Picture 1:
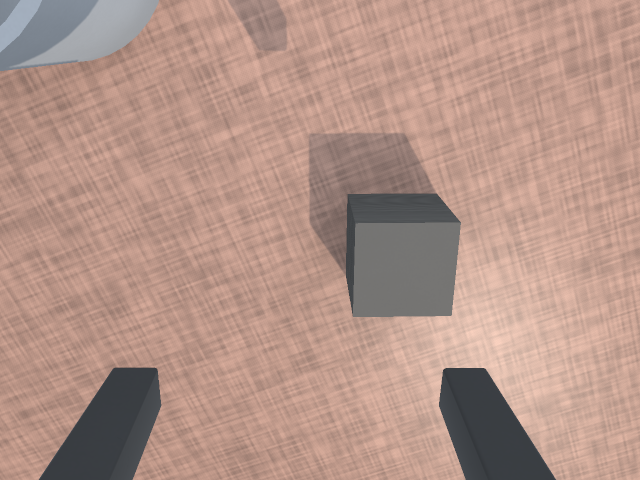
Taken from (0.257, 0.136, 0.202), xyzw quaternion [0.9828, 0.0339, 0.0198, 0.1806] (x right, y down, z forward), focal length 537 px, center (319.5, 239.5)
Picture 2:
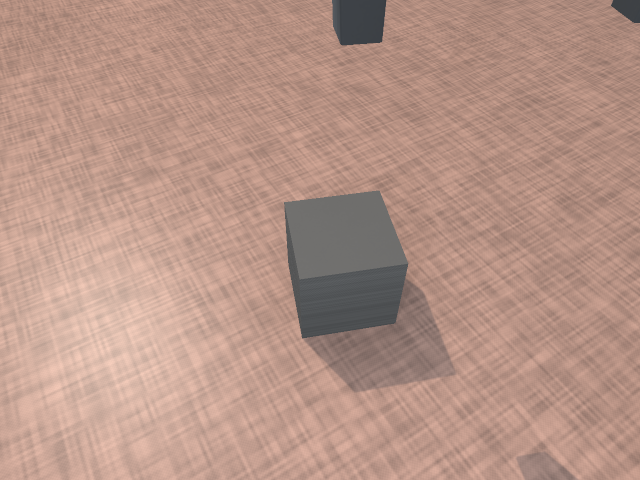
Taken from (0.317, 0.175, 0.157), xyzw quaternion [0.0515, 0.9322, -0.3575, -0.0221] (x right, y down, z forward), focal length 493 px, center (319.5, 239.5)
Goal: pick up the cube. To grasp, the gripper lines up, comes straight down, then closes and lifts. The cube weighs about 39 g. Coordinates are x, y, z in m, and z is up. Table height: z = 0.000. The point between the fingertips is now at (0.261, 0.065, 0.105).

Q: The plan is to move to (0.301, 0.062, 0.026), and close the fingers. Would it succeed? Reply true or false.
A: true

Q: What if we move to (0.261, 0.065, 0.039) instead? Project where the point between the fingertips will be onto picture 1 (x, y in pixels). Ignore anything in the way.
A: (303, 266)

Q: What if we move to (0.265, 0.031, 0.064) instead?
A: (310, 399)

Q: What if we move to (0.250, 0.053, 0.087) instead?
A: (257, 382)

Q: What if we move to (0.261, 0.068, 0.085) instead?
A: (302, 329)

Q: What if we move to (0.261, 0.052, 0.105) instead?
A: (297, 435)

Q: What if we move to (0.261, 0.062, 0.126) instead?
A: (299, 473)
